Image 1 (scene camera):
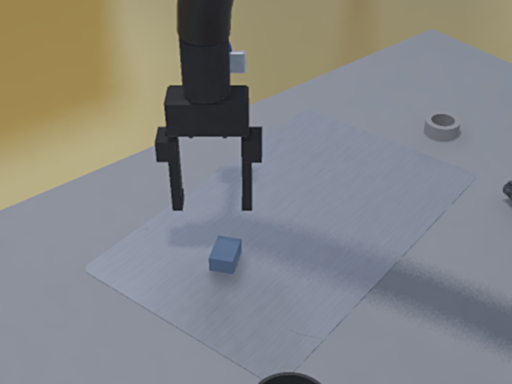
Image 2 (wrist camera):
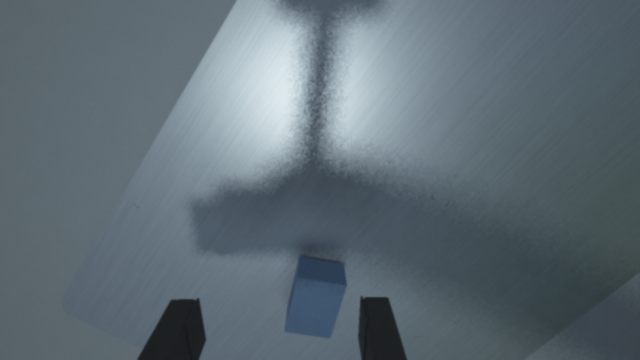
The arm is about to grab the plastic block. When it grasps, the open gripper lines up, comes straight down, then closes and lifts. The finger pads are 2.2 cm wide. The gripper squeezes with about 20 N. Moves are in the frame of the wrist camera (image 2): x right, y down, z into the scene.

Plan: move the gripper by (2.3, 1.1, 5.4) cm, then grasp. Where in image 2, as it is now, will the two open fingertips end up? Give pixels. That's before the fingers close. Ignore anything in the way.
(277, 297) and (388, 296)

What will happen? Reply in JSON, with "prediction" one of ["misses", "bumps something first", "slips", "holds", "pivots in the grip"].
{"prediction": "holds"}
